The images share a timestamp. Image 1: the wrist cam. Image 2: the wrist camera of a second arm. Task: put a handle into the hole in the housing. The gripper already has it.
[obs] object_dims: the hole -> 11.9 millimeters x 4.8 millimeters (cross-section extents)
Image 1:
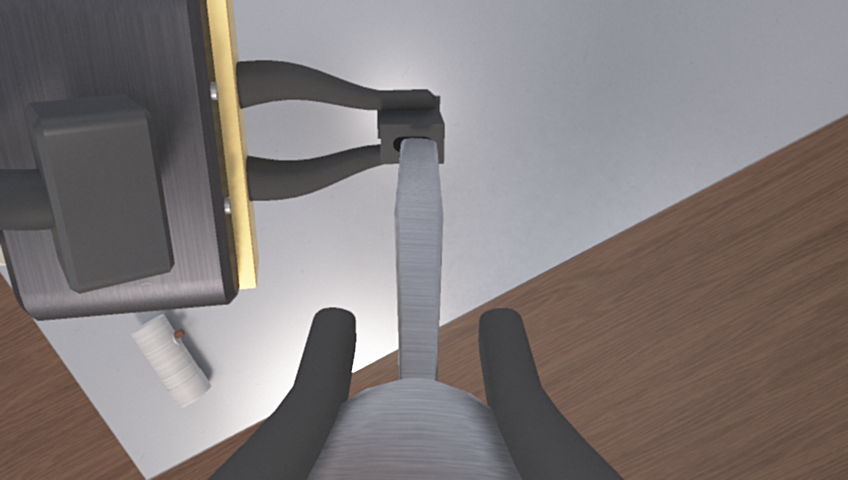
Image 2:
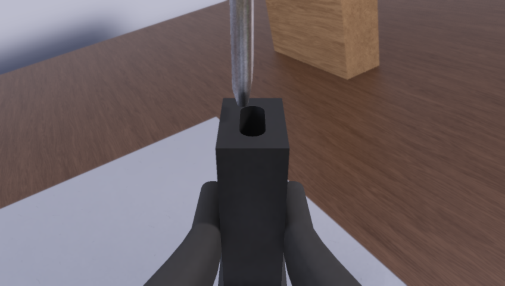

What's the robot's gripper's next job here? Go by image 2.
Tilt the handle's back end 3 deg away from the camera, pivoting on its leading end. Turn it 3 deg counterclockwise, as seen from its back end. Shift the handle 1.7 mm right and 1.8 mm toward the camera. Then slide it straight in.
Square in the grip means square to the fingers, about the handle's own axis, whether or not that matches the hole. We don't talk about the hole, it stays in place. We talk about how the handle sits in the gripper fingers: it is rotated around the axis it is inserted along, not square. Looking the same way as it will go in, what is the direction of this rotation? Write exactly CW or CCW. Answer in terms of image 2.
CW
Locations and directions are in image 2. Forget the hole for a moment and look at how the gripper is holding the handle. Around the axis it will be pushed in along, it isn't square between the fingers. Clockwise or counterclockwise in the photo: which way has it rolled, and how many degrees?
clockwise, 3 degrees
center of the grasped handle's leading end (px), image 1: (419, 141)
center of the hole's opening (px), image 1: (412, 144)
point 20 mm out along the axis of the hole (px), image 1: (415, 162)
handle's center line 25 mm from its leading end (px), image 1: (419, 165)
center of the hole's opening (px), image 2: (252, 120)
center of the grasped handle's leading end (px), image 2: (243, 98)
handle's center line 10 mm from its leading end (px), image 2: (242, 46)
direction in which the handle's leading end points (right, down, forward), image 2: [0.00, 0.82, 0.57]
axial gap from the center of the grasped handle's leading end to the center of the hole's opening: 3.6 mm
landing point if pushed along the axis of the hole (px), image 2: (243, 115)
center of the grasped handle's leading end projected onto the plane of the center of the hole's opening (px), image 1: (418, 138)
